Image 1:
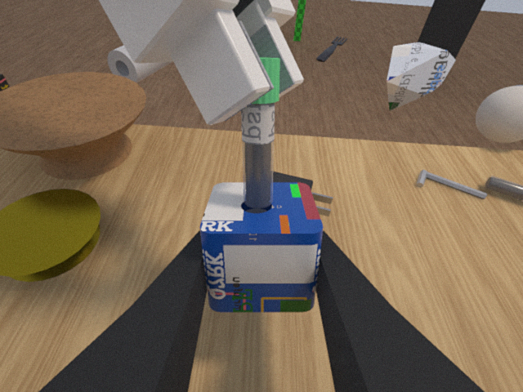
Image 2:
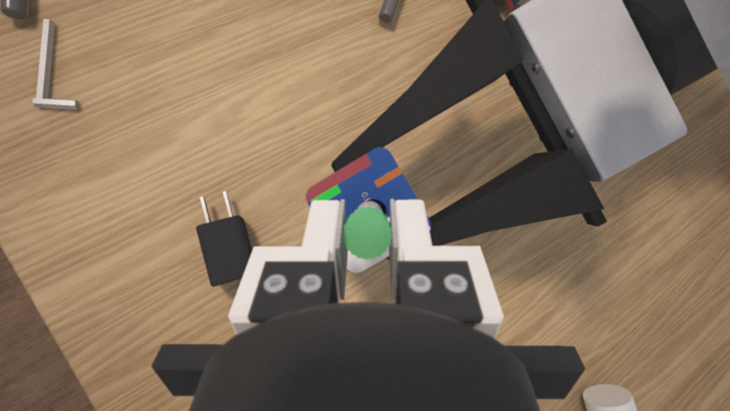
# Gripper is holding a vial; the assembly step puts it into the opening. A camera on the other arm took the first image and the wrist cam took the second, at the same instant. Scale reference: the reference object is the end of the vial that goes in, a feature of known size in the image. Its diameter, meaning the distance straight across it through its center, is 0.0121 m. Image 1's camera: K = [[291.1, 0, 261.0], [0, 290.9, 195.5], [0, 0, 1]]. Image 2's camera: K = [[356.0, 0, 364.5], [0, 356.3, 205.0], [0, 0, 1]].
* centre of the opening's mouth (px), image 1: (256, 205)
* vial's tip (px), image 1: (258, 202)
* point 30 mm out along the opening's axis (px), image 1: (255, 135)
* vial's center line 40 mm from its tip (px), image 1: (257, 104)
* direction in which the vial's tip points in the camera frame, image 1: [0.00, 0.89, 0.45]
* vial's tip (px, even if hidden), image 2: (369, 213)
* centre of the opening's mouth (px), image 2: (373, 213)
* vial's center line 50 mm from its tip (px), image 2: (367, 232)
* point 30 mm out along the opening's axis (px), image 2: (373, 222)
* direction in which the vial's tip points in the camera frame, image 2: [0.03, -0.09, 1.00]
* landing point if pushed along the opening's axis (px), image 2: (369, 213)
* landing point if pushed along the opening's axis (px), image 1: (258, 203)
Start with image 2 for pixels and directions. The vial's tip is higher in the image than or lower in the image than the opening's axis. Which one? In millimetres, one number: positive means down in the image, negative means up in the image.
0.2
